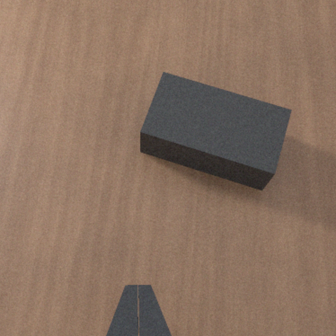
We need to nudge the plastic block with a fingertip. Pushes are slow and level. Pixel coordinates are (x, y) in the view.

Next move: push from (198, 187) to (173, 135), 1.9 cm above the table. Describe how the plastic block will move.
It slides, and turns clockwise by about 20° (seen from above).
